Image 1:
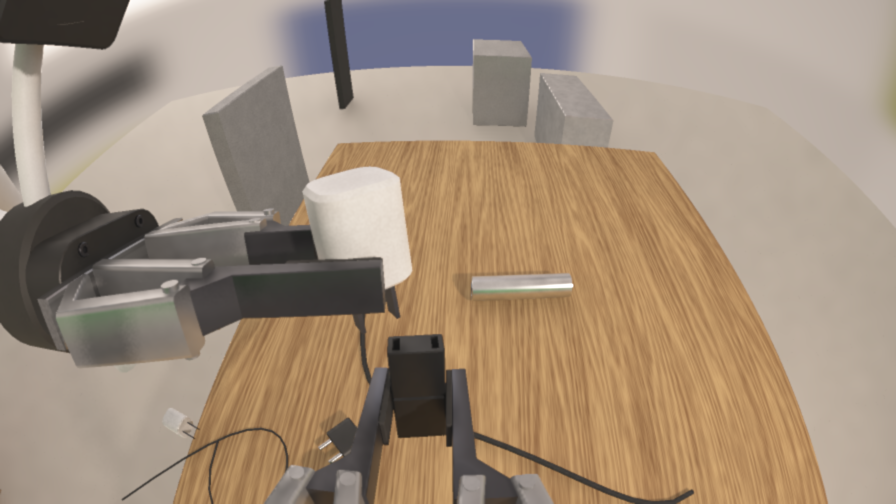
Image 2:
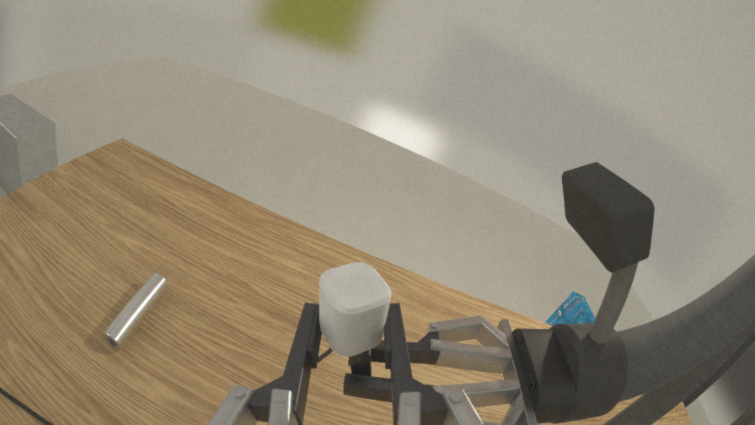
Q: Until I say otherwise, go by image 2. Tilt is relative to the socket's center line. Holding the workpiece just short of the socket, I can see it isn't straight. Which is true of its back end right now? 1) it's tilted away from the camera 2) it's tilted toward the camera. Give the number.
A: 2
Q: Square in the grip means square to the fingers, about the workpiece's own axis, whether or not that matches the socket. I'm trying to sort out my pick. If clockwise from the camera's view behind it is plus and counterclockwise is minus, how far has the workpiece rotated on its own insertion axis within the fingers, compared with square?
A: -30°
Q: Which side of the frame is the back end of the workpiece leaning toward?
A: Right
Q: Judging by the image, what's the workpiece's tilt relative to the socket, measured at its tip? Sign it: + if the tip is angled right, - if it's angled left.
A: -6°
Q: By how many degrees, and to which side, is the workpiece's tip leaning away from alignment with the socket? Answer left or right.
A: 6 degrees, left
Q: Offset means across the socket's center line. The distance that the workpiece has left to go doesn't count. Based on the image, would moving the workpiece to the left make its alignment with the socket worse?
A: Yes
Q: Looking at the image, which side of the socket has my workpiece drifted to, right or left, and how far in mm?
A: Left, 6 mm
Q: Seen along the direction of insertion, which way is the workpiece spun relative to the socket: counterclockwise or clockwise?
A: It's spun counterclockwise.
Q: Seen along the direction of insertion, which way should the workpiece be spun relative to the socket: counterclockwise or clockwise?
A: It should be spun clockwise.
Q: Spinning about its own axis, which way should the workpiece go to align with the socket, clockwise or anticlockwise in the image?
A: It should go clockwise.
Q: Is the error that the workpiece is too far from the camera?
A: No
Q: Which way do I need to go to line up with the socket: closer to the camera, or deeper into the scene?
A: Deeper into the scene.
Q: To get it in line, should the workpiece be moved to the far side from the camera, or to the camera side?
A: To the far side from the camera, 12 mm.
